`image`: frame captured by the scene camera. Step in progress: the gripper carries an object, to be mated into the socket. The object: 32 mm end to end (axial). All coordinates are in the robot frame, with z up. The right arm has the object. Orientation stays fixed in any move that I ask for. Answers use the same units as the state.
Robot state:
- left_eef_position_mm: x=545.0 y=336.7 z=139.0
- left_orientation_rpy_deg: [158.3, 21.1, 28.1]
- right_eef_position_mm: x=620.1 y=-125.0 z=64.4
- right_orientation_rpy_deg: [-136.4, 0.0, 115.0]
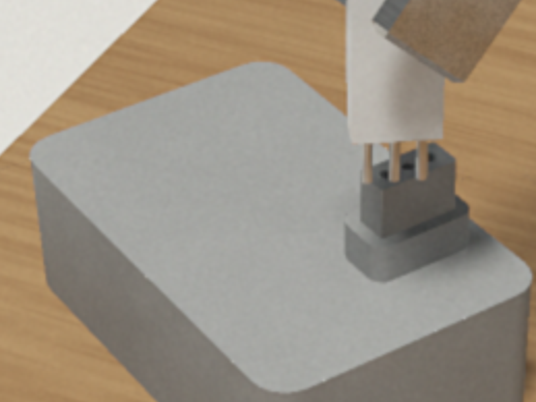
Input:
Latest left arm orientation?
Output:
[158.3, 21.1, 28.1]

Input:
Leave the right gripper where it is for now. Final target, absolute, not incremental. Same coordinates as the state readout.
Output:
x=620.1 y=-125.0 z=64.4

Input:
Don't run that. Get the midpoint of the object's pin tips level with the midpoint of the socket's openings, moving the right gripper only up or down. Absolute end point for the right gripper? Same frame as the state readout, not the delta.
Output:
x=620.1 y=-125.0 z=58.1
